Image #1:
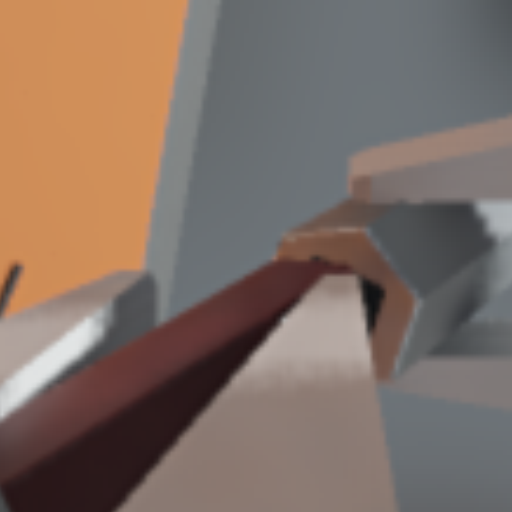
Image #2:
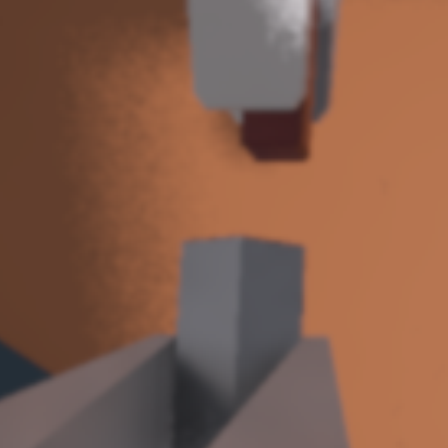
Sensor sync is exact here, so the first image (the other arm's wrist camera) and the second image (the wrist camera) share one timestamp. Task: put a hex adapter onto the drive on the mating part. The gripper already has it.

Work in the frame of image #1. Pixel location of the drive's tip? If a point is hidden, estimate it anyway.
(315, 301)
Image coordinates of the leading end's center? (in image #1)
(336, 309)
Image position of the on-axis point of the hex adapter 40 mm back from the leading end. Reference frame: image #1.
(488, 206)
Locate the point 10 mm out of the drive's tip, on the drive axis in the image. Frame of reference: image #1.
(363, 270)
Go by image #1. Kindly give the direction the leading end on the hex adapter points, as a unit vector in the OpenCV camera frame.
[-0.21, 0.18, -0.96]
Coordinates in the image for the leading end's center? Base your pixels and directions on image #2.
(244, 249)
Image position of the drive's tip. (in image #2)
(275, 155)
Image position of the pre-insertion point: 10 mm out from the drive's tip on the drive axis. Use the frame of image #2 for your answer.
(270, 250)
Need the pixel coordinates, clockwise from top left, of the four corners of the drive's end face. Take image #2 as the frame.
(244, 147), (296, 147), (305, 161), (255, 162)
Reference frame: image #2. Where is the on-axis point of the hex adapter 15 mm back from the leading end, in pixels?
(238, 394)
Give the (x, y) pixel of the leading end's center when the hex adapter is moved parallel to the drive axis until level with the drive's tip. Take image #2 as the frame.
(249, 160)
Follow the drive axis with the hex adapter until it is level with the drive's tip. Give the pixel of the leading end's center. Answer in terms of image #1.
(290, 340)
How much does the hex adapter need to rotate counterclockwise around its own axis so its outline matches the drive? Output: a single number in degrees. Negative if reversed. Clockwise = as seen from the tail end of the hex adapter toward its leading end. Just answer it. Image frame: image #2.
-20.3
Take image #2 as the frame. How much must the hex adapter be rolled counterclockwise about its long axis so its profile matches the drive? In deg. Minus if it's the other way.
-20.3
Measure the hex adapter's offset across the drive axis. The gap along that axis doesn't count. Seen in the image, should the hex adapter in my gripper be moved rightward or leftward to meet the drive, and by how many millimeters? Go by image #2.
Rightward, 2.6 mm
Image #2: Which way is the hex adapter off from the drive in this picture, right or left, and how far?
Left, 2.6 mm
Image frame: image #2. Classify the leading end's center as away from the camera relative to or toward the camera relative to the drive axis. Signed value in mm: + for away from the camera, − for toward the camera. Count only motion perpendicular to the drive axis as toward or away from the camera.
2.8
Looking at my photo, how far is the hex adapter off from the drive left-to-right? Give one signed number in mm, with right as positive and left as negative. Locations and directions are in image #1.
-2.2 mm
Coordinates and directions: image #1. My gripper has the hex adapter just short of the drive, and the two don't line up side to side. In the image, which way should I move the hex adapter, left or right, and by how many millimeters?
Right, 2.2 mm
